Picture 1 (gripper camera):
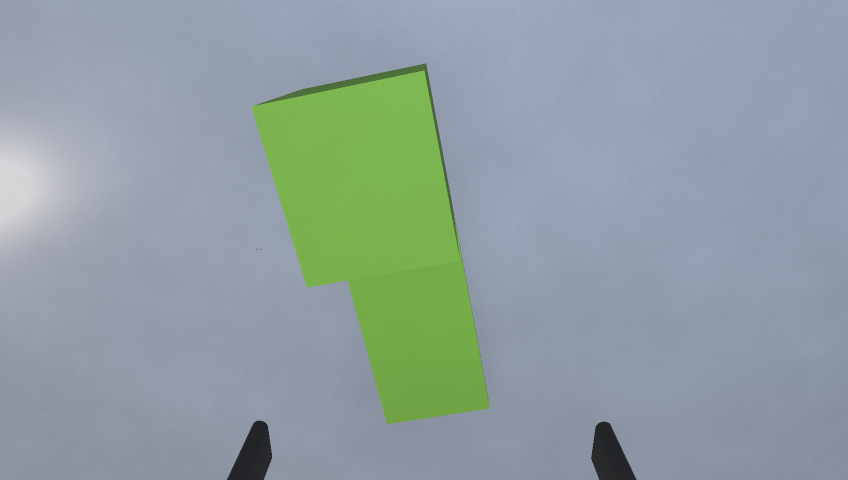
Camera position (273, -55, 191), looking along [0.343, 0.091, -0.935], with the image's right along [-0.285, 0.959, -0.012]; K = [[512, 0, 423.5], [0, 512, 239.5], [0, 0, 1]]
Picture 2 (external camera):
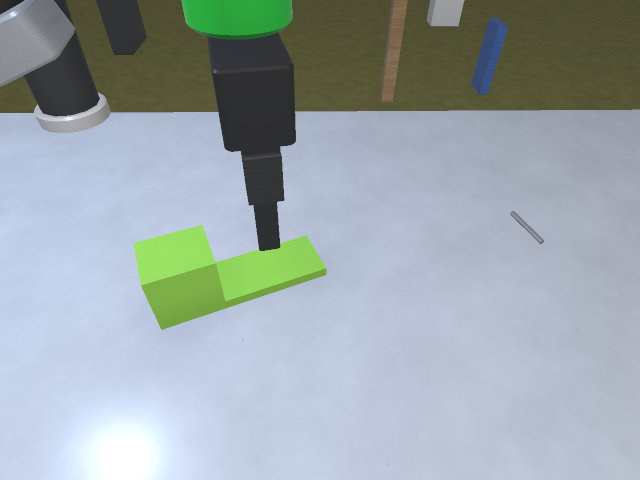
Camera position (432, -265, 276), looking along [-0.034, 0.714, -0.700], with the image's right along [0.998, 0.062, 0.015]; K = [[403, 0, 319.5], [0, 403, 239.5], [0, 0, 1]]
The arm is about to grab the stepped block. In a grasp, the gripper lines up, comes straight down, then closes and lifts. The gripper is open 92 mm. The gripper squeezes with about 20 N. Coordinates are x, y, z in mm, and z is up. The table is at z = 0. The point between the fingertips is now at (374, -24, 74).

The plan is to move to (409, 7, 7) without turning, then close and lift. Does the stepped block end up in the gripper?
No

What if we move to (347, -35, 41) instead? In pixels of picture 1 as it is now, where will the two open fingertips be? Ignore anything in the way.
(282, 295) and (564, 295)

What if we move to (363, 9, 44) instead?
(397, 375) and (669, 375)

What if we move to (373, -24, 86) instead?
(258, 468) and (607, 470)
